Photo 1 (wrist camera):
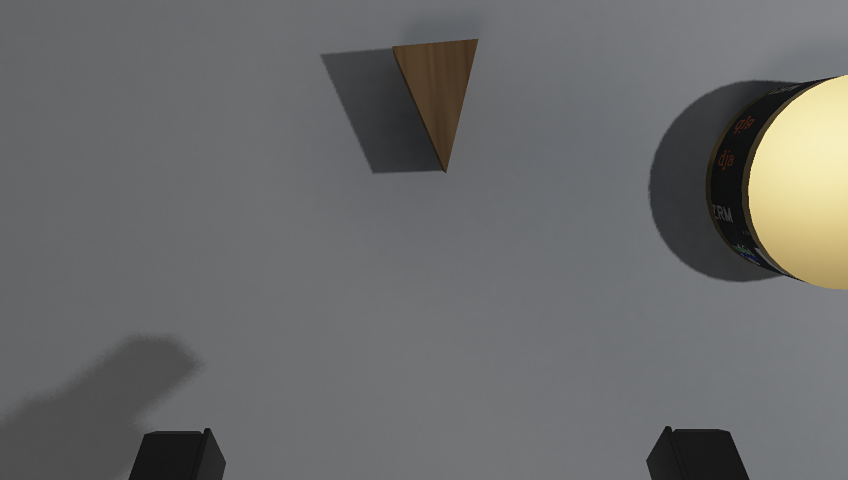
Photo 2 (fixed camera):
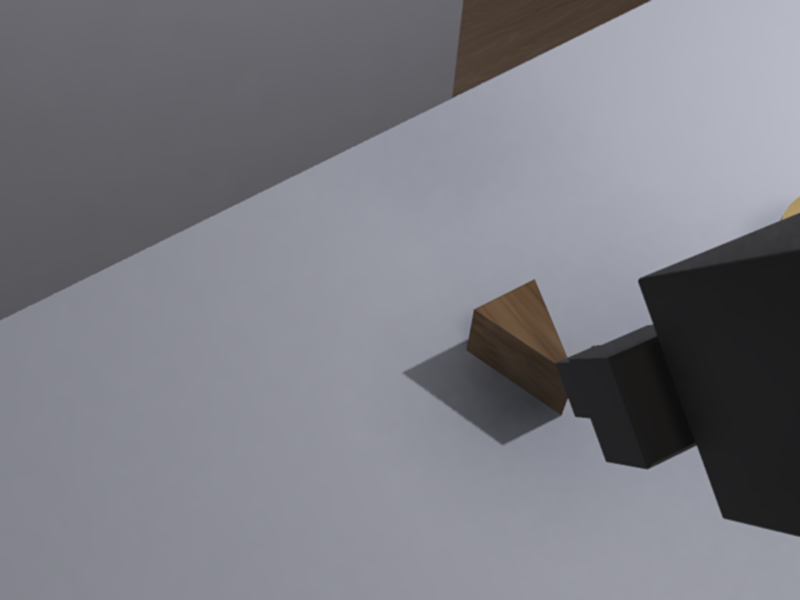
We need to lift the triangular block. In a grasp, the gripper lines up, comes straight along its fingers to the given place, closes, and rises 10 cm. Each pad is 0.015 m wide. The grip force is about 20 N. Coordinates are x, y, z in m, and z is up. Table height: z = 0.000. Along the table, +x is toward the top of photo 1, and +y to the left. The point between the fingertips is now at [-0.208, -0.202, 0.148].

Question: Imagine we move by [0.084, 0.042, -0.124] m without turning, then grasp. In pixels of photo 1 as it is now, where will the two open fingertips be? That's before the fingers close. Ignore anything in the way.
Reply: [204, 94] and [438, 95]

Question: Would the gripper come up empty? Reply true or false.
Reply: true

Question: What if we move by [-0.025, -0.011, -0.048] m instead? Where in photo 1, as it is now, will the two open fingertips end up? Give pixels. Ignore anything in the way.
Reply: [314, 443] and [623, 442]

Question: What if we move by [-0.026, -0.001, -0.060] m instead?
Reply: [287, 428] and [577, 427]

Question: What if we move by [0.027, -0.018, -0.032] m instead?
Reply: [323, 285] and [679, 285]

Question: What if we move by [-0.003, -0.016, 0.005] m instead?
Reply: [289, 468] and [738, 466]
